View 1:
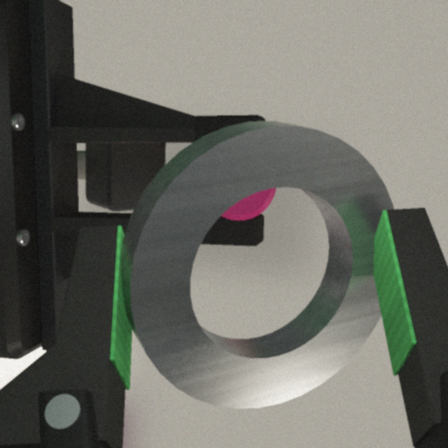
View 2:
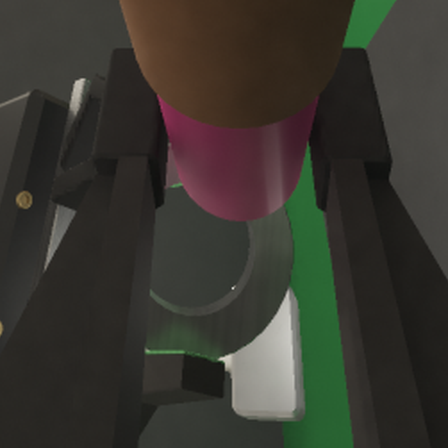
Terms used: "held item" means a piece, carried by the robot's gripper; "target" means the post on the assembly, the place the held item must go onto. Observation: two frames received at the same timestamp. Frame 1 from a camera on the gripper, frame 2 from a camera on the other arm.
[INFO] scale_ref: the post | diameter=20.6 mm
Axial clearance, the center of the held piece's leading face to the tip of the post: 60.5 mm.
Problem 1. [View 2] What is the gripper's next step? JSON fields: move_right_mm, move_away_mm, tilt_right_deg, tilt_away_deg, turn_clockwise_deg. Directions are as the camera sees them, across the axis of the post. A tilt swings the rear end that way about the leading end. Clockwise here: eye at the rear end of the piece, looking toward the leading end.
{"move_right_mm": 11.0, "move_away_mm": 0.3, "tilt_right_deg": 6, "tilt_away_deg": -20, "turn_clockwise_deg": 0}
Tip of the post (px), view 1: (239, 183)
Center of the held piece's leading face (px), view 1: (255, 261)
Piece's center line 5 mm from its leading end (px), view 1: (268, 270)
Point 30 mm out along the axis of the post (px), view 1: (250, 189)
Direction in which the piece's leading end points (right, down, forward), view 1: [-0.37, -0.28, 0.89]
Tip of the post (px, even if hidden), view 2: (238, 157)
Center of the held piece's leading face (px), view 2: (194, 246)
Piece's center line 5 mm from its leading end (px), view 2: (192, 243)
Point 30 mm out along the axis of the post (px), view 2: (239, 205)
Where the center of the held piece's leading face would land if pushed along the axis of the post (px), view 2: (172, 168)
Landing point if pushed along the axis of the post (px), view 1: (232, 223)
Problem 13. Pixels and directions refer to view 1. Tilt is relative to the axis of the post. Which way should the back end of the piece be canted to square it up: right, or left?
It should be canted left.
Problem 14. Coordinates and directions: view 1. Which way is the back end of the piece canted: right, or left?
It's canted right.
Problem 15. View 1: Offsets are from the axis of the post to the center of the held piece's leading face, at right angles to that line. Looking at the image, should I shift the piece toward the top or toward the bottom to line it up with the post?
Shift it toward the top of the image.
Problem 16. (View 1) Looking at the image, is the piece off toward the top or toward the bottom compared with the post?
It's off toward the bottom of the image.
